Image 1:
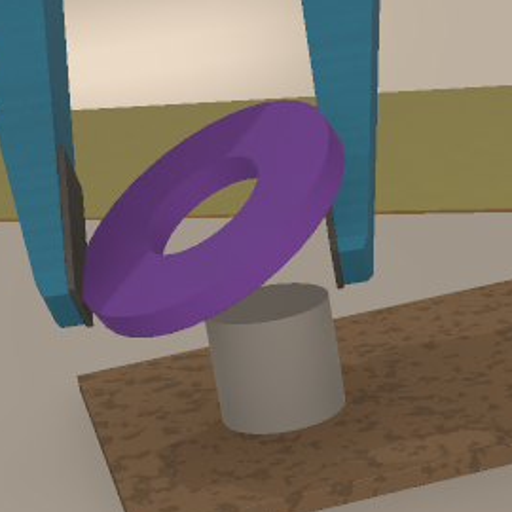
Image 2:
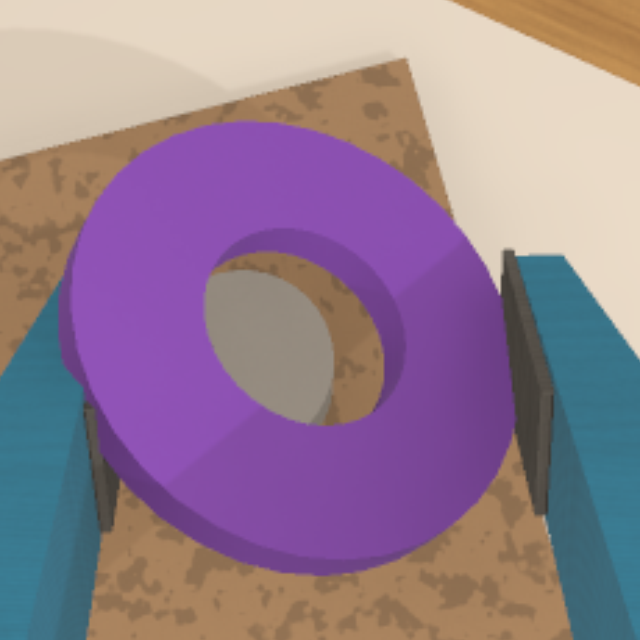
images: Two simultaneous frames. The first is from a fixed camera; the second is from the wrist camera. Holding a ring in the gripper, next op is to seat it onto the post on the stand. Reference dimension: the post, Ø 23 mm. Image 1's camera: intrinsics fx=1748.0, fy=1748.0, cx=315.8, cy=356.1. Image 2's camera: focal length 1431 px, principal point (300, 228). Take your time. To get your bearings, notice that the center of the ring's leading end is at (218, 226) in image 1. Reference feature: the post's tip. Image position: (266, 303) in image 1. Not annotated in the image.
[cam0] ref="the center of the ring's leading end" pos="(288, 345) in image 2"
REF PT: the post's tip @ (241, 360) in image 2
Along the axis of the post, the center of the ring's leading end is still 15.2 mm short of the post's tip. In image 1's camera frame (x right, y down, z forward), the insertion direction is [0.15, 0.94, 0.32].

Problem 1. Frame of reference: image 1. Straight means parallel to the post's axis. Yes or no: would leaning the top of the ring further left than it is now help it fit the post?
no

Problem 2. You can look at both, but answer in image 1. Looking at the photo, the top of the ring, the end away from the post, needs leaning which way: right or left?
right

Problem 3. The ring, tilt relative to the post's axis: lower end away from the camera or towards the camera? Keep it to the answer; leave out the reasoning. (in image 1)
away

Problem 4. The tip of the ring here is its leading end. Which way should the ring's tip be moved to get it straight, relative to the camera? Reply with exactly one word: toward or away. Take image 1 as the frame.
toward

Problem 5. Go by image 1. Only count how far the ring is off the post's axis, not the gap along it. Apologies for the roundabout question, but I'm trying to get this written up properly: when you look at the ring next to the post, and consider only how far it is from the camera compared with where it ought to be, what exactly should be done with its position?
Move it closer to the camera

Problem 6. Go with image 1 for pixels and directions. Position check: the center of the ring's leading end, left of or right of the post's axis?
left

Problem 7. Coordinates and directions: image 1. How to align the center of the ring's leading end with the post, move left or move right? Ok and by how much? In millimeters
6.1 mm right
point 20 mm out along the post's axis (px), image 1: (247, 196)
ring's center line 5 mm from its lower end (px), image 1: (202, 207)
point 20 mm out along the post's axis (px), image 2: (231, 334)
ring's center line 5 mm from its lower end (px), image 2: (305, 325)
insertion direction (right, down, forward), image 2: [0.02, 0.24, 0.97]
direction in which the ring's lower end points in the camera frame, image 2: [-0.39, 0.50, 0.78]
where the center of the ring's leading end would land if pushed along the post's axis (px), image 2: (291, 364)
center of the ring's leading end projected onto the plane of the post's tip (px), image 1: (232, 307)

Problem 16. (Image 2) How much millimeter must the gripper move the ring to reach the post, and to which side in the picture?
6.2 mm to the left

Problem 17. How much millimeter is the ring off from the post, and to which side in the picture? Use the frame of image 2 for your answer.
6.2 mm to the right

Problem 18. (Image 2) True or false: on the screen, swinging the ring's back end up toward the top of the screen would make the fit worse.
True

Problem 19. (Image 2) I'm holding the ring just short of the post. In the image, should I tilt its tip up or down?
Up
